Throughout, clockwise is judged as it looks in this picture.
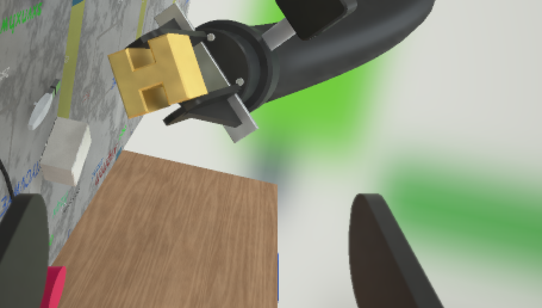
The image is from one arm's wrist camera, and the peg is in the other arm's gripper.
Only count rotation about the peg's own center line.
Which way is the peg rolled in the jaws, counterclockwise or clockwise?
clockwise
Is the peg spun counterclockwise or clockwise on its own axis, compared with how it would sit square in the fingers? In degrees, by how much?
clockwise, 15°
